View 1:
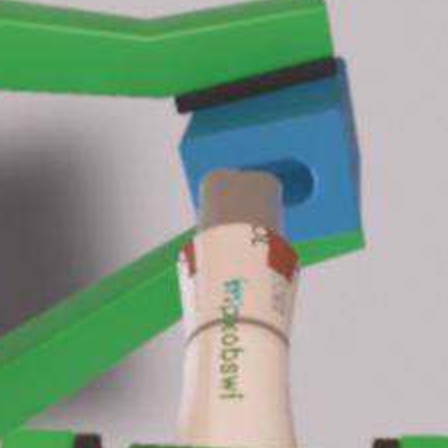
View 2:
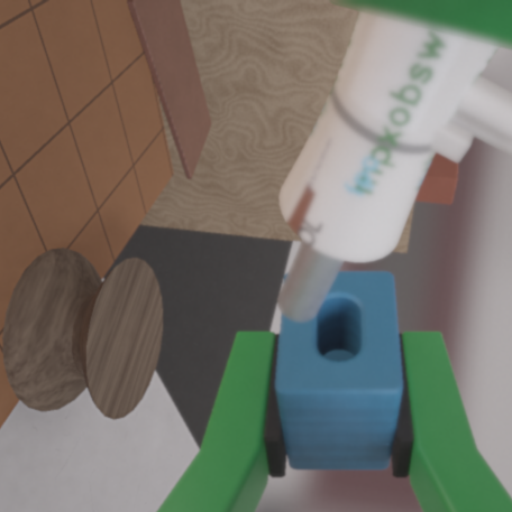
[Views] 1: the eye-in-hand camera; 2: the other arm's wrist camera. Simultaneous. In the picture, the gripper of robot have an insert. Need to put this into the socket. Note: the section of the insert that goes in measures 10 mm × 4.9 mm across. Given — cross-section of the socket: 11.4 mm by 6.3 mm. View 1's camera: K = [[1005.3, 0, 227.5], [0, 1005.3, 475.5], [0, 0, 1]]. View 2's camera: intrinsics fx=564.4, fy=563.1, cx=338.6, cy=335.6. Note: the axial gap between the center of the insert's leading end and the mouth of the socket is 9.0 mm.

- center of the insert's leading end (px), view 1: [241, 186]
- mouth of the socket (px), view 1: [270, 188]
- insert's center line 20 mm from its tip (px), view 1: [238, 310]
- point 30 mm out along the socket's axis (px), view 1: [250, 297]
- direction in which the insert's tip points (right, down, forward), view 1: [0.02, -0.84, 0.54]
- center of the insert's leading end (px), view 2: [303, 293]
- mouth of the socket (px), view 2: [339, 325]
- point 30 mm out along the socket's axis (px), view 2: [339, 131]
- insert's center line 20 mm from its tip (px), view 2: [364, 163]
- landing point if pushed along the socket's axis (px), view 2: [307, 337]
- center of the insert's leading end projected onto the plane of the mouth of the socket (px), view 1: [247, 158]

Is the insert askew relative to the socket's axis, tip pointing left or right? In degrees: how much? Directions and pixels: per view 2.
20° left

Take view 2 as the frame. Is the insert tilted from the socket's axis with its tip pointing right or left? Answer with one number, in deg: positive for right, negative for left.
-20

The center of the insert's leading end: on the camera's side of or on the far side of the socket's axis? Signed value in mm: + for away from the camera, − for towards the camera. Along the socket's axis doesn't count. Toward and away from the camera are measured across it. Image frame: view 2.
-2

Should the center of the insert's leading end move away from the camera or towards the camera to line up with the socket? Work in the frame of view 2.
away

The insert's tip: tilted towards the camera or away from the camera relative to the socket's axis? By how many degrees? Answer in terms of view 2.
1° away

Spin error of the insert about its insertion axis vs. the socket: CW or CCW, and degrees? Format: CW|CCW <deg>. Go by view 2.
CW 18

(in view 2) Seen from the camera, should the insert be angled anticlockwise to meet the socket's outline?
Yes

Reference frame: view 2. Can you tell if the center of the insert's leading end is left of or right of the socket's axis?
left

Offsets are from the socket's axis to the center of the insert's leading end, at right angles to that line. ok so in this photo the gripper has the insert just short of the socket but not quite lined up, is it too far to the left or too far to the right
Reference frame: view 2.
too far to the left

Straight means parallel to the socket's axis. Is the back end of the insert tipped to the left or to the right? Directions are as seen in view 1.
right

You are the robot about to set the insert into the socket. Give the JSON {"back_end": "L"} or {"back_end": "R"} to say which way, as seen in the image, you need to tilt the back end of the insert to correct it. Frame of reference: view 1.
{"back_end": "L"}
